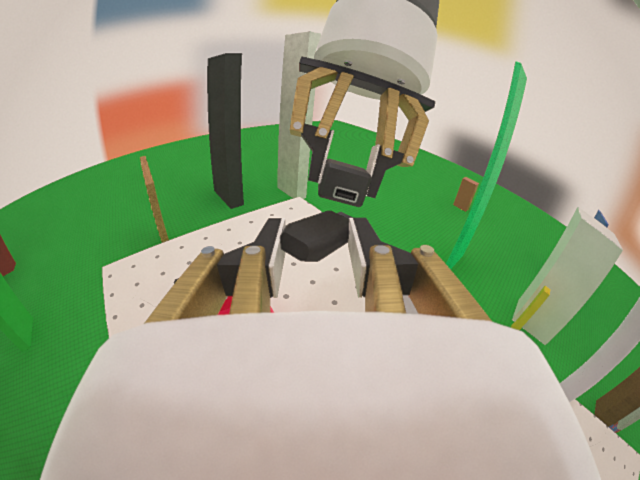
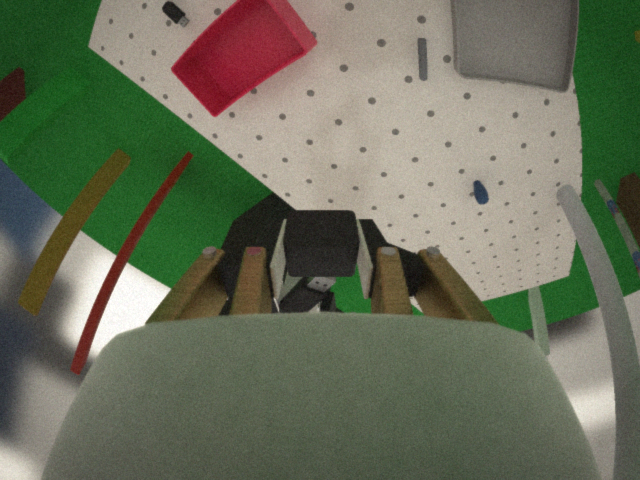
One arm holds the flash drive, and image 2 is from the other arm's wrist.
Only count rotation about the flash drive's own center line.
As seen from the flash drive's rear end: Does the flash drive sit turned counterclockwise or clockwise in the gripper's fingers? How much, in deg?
clockwise, 19.0°
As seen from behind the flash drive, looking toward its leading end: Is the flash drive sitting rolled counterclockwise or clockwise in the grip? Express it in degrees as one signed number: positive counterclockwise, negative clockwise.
-19.0
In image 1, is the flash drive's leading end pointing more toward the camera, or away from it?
away
